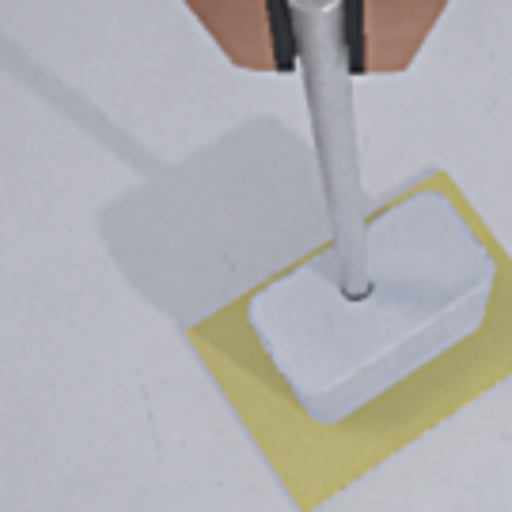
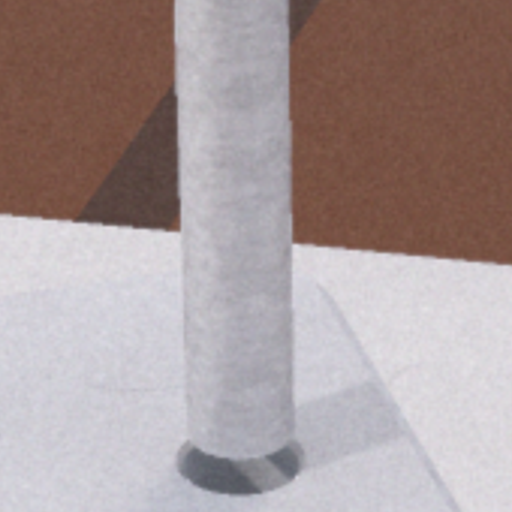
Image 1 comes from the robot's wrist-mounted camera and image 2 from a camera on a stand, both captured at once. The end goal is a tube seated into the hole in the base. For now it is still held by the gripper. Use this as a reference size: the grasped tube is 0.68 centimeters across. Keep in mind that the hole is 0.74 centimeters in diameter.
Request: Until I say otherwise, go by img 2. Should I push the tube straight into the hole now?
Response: Yes. It's lined up and straight, so guide it straight in.
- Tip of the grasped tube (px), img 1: [355, 282]
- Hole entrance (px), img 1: [355, 285]
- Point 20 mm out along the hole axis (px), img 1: [351, 259]
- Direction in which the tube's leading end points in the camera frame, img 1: [-0.04, 0.26, 0.96]
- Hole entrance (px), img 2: [240, 459]
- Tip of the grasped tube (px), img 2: [240, 429]
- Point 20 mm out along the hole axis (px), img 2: [238, 180]
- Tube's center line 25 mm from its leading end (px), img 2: [232, 76]
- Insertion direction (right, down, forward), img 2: [0.00, 0.90, 0.43]
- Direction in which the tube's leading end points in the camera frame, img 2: [0.01, 0.90, 0.44]
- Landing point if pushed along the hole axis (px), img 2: [241, 459]
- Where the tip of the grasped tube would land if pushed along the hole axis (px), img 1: [355, 285]
